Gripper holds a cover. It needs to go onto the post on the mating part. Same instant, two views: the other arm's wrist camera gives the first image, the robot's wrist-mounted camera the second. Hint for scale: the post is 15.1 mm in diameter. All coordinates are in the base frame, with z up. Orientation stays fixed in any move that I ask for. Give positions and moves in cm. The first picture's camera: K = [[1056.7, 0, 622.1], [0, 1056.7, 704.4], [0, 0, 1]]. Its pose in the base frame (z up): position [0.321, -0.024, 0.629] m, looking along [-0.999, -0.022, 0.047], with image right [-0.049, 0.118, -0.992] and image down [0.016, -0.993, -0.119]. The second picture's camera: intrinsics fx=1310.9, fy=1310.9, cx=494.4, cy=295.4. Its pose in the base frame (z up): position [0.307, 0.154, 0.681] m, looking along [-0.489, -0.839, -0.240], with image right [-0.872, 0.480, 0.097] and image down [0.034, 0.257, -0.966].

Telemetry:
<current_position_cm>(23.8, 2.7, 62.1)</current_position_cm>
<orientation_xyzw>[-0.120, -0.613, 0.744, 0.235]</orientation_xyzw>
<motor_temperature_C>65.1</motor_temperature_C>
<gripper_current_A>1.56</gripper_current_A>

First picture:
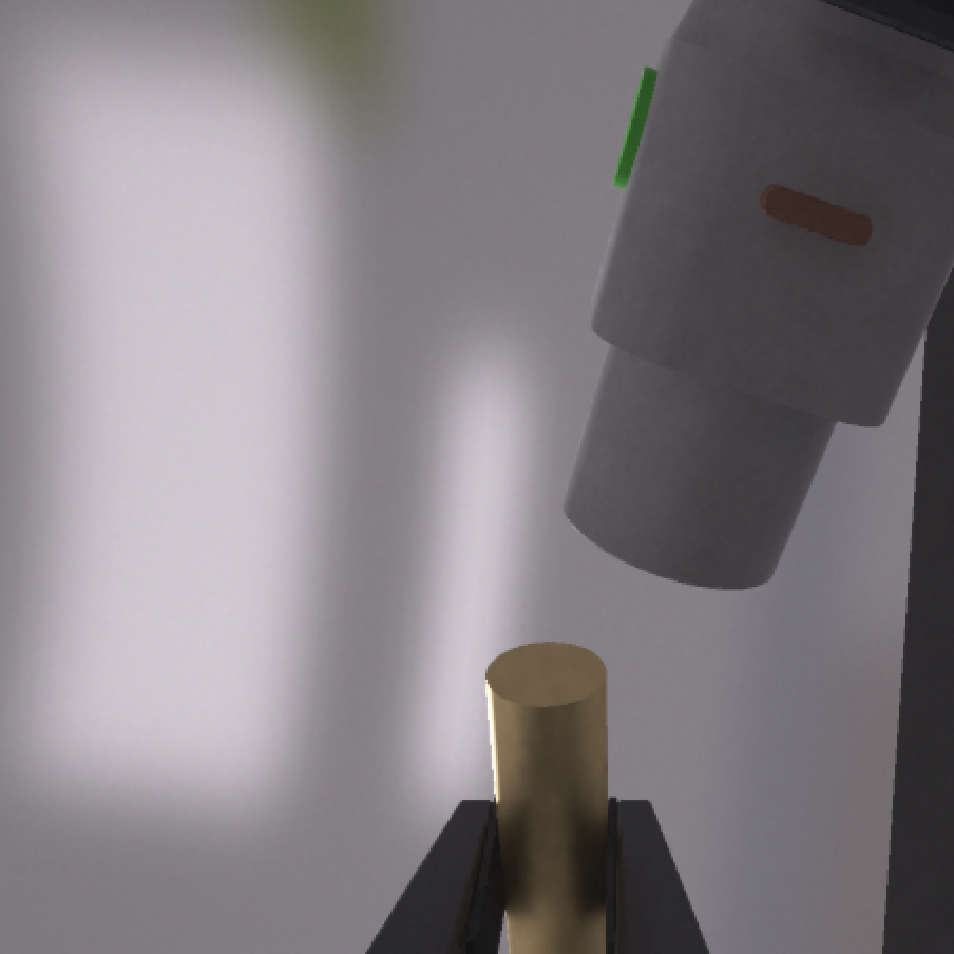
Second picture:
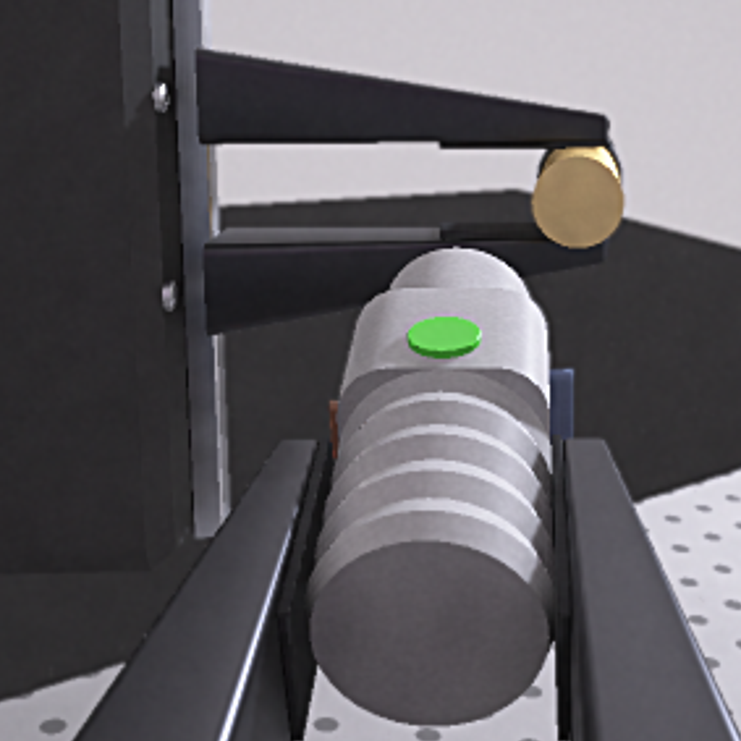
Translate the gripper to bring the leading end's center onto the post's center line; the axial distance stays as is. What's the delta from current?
(-1.4, 0.8, 1.6)

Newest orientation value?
[-0.120, -0.613, 0.744, 0.235]
